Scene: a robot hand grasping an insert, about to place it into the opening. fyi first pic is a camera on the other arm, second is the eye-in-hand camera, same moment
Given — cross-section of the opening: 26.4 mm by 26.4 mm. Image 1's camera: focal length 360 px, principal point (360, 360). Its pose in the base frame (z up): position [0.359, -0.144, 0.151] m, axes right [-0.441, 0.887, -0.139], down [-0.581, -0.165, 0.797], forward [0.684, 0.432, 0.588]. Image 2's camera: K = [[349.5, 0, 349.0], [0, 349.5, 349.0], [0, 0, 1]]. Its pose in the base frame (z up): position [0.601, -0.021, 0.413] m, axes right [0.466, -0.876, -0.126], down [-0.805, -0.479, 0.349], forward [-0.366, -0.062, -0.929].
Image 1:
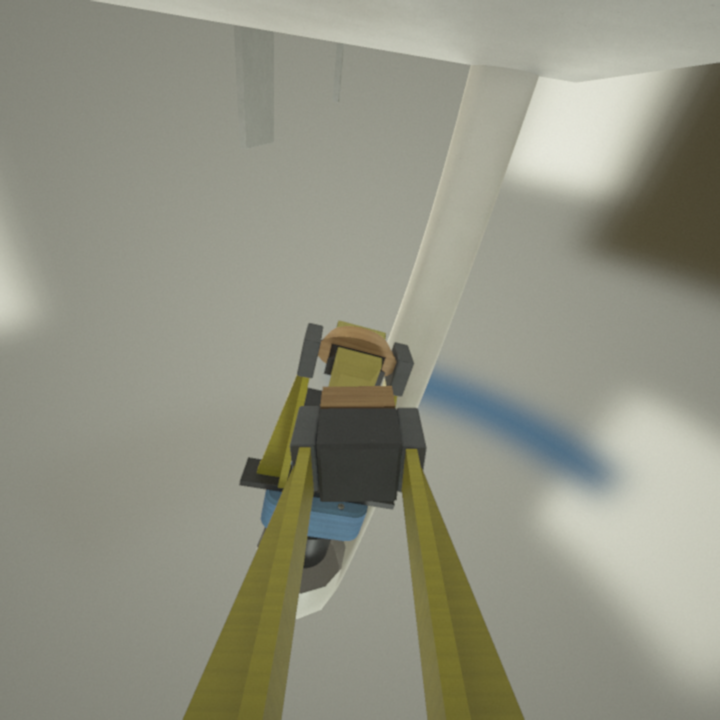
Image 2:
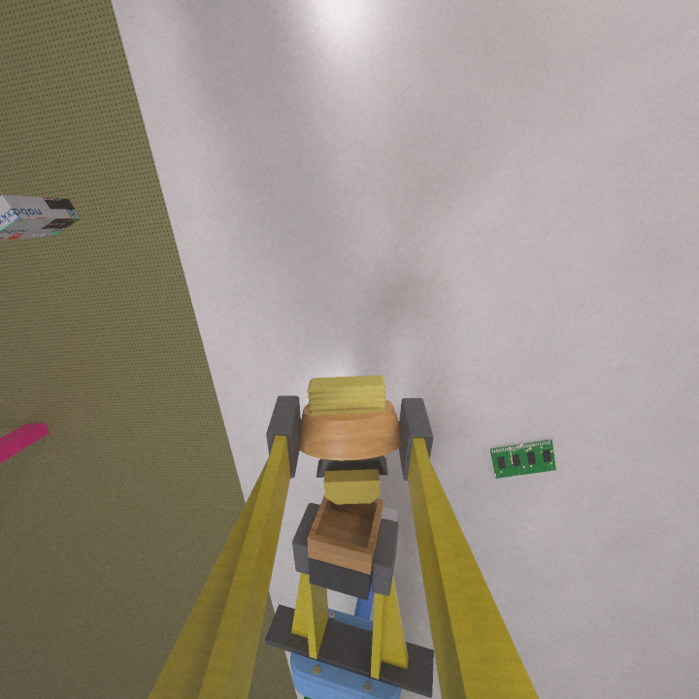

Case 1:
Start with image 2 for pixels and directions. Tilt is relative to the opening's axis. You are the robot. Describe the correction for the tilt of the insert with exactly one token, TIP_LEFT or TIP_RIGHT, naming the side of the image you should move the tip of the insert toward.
TIP_LEFT
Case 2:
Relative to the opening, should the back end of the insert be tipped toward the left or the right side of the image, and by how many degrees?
Toward the right side, 5 degrees
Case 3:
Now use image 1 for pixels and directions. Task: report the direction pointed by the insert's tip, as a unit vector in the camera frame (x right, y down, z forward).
[-0.08, 0.56, -0.82]
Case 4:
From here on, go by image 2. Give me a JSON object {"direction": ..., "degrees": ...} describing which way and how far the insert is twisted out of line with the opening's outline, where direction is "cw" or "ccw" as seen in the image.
{"direction": "ccw", "degrees": 14}
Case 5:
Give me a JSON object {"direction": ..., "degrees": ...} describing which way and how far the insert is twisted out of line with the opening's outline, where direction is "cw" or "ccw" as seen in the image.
{"direction": "ccw", "degrees": 14}
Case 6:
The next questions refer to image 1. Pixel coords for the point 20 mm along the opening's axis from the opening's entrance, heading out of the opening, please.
(356, 389)
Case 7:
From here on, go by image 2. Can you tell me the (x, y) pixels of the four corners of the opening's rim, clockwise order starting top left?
(330, 492), (377, 502), (367, 548), (314, 534)
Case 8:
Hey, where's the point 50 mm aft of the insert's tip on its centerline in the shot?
(347, 402)
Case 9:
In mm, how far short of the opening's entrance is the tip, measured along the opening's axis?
19.4 mm
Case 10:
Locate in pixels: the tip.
(353, 490)
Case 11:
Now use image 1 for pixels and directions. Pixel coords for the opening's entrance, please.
(357, 413)
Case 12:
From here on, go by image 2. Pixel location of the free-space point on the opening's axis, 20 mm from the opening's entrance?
(348, 490)
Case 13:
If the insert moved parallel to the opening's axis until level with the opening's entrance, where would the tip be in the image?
(352, 517)
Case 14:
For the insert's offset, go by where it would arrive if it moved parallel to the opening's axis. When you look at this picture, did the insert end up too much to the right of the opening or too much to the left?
right
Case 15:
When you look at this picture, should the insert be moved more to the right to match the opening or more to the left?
left
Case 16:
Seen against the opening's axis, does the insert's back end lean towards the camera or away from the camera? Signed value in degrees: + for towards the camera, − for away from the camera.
-5
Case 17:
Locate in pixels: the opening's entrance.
(347, 517)
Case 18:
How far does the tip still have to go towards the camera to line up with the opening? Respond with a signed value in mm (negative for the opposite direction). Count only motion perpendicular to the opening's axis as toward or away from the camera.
0.4
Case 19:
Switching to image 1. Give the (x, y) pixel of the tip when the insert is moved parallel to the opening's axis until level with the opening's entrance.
(352, 412)
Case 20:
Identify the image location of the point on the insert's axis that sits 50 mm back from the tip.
(359, 340)
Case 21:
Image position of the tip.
(351, 389)
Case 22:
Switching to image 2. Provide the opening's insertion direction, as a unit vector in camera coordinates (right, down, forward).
[-0.03, 0.89, 0.46]
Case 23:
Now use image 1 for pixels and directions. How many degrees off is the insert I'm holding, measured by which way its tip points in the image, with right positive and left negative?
-6°
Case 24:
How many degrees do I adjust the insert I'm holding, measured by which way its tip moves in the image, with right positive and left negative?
6°
